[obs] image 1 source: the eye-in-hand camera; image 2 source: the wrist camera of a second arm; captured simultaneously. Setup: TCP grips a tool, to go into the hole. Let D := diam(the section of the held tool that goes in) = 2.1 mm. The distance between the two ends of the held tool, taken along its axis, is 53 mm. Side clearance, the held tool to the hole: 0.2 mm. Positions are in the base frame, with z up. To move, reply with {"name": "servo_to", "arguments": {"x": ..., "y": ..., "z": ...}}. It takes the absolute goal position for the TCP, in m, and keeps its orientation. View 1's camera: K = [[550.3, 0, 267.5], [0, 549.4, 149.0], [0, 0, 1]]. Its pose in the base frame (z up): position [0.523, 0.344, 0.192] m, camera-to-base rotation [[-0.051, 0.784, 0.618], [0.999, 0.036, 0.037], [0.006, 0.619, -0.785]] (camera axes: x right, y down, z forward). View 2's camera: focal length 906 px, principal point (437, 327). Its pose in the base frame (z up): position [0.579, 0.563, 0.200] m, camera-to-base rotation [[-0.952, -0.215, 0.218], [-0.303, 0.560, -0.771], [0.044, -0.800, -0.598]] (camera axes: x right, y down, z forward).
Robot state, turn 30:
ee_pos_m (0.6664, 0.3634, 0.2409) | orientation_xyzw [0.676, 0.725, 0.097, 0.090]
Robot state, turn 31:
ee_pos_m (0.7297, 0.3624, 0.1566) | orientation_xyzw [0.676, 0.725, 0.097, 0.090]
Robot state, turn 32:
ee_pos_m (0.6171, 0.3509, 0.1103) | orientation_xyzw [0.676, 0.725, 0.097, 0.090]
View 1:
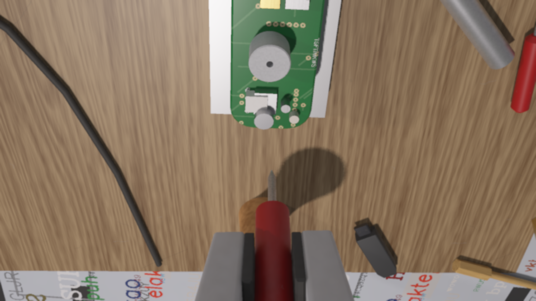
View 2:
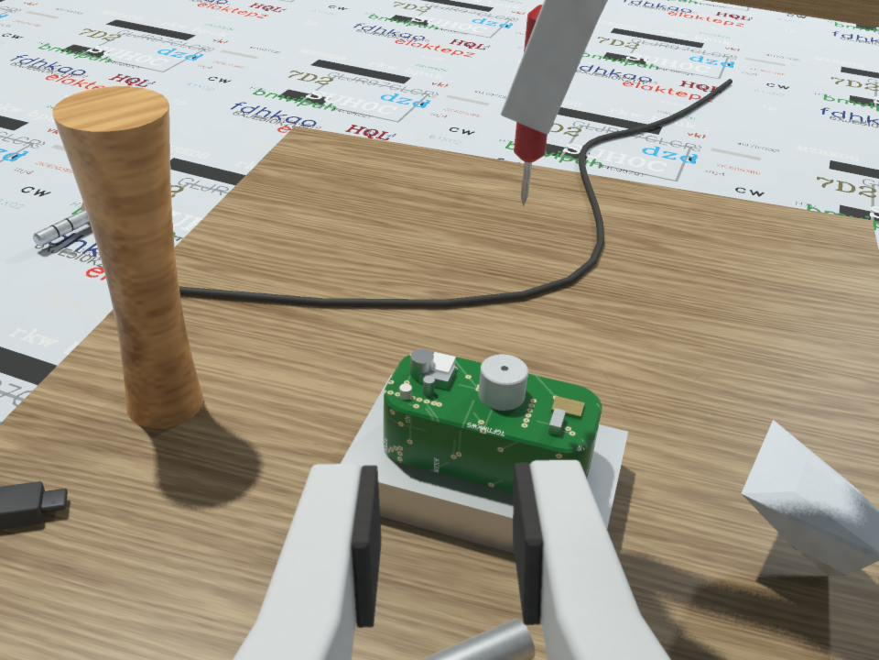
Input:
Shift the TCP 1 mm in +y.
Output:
{"name": "servo_to", "arguments": {"x": 0.6171, "y": 0.3519, "z": 0.1103}}
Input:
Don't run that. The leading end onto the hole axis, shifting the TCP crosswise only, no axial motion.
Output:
{"name": "servo_to", "arguments": {"x": 0.6171, "y": 0.3509, "z": 0.1103}}
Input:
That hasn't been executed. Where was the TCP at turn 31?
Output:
(0.7297, 0.3624, 0.1566)
